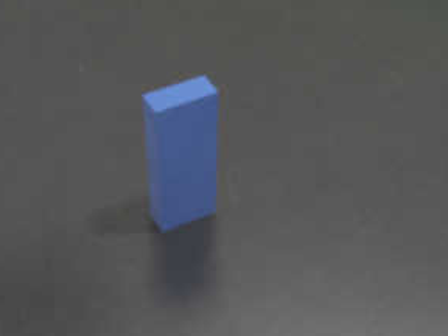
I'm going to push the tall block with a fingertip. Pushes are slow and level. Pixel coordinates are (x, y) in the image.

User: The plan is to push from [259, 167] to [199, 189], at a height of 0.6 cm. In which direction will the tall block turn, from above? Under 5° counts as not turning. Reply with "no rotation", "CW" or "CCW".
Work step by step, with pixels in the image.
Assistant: In the image, it goes mostly left.
The center of mass is at [182, 157]. Projected to the push's height, it's at [183, 206].
The push's line passes above the center of mass.
Pushing left, above the center of mass, turns it counterclockwise.
Answer: CCW
